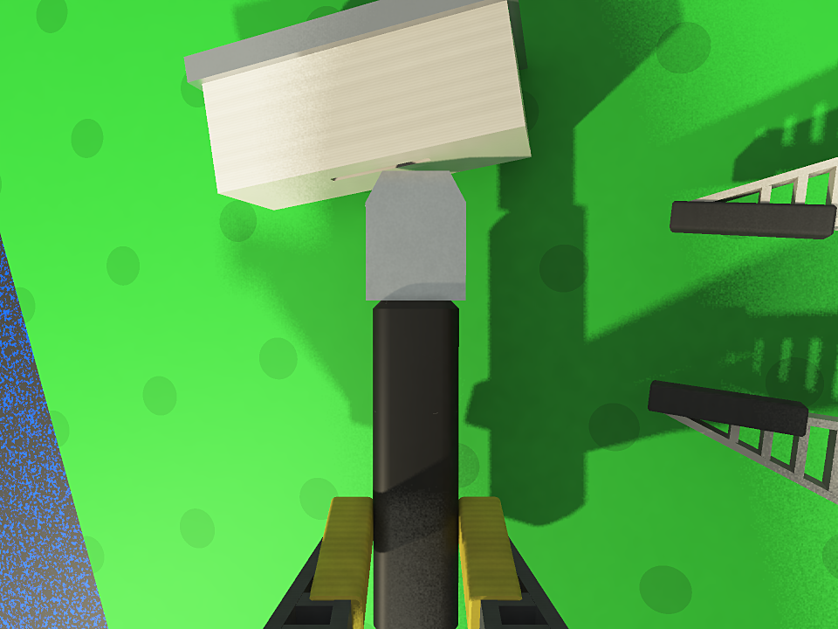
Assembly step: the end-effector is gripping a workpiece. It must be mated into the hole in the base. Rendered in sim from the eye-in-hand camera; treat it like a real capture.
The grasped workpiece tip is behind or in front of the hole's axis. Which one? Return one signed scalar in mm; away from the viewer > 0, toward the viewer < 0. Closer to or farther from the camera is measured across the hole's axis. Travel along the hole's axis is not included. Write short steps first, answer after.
Tip at (415, 171), hole at (379, 169)
Gap along the axis ≈ 2.4 mm
Pushed straight in, it lands at (414, 161)
Its miss has a component of 2.8 px toward the viewer
Scale that way ≈ 1.02 px/mm
Offset = 2.8 / 1.02 = 2.7 mm
Final answer: -2.7
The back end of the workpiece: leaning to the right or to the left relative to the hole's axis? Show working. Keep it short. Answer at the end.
Tip at (415, 171)
50 mm back along its center line: (415, 366)
If it were straight, that would be at (444, 364)
The difference has a component of 28.1 px to the left
At about 3.89 px/mm, that's 28.1 / 3.89 = 7.2 mm
Its back end leans asin(7.2 / 50) = 8° that way, so its tip points to the right
Final answer: Left
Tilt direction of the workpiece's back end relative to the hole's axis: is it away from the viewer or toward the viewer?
Away
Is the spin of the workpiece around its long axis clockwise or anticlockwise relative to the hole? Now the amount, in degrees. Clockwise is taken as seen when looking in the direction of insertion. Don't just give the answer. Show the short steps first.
Across its tip, its midline runs from (382, 171) to (449, 171)
Matched to the hole, that would run from (383, 173) to (448, 169)
So it's rolled about 14° clockwise
Final answer: Clockwise, 14°
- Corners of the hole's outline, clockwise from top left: (330, 179), (428, 157), (431, 160), (334, 181)
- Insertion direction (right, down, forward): [-0.14, -0.99, 0.00]
